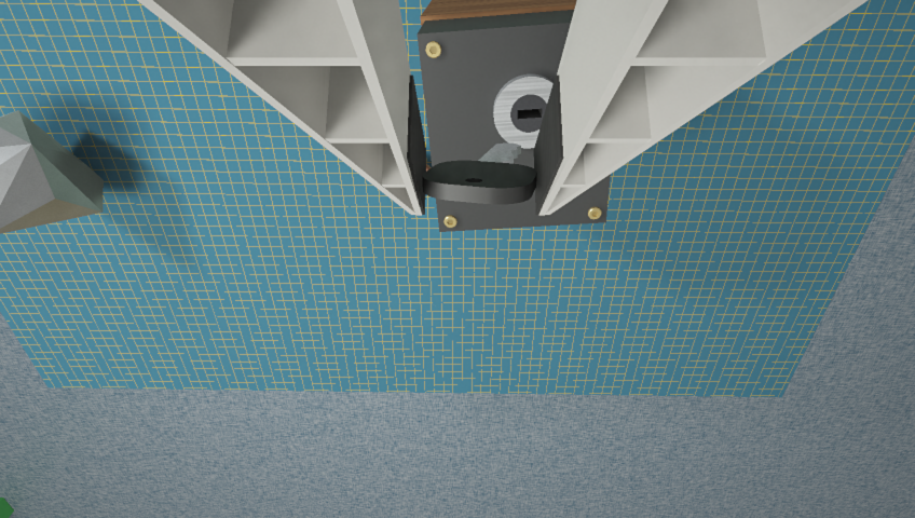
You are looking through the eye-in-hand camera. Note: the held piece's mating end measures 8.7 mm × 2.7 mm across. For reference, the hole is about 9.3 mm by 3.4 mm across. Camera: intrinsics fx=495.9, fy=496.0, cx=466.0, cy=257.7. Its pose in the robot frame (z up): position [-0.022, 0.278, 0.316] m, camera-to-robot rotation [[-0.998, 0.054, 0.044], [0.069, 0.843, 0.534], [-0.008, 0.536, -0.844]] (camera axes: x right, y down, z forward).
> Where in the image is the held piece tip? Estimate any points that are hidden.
(510, 147)
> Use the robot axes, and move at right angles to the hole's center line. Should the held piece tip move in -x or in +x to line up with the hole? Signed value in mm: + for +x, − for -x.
-9.3
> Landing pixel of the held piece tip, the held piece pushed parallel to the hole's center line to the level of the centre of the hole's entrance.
(505, 117)
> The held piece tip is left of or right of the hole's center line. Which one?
Left
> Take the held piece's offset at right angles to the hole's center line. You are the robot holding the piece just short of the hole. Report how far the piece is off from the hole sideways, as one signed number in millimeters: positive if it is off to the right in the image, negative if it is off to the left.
-9.2 mm
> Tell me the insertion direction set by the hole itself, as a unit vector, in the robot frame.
[0.00, 0.00, -1.00]
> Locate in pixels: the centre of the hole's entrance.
(529, 113)
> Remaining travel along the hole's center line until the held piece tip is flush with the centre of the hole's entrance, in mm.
32.9 mm
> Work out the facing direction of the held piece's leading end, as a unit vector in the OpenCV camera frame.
[0.24, -0.38, 0.89]
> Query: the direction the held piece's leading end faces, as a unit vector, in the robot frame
[-0.22, 0.18, -0.96]
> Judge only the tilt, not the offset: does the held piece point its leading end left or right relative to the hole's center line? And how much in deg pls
10° right
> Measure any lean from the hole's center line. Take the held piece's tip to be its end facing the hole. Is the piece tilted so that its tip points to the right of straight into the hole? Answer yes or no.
yes
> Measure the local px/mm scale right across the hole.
2.7
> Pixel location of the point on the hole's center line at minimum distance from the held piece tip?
(539, 143)
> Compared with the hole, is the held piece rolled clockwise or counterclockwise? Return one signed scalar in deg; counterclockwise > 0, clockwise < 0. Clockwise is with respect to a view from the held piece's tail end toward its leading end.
-4
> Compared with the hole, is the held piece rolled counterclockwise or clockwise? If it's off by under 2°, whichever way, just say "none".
Clockwise
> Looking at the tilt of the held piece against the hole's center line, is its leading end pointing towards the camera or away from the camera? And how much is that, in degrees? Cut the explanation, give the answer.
13° away
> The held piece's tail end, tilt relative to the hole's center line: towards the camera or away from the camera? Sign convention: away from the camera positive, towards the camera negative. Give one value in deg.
-13
